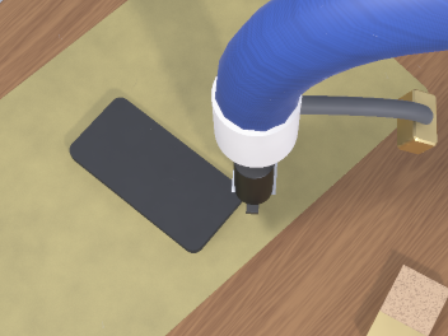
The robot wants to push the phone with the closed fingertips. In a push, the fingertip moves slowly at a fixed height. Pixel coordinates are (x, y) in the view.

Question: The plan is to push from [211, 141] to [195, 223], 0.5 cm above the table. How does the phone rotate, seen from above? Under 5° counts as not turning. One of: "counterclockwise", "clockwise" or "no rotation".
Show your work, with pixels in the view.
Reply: In the view, it goes mostly down.
The center of mass is at [156, 173].
The push's line passes right of the center of mass.
Pushing down, right of the center of mass, turns it clockwise.
Answer: clockwise
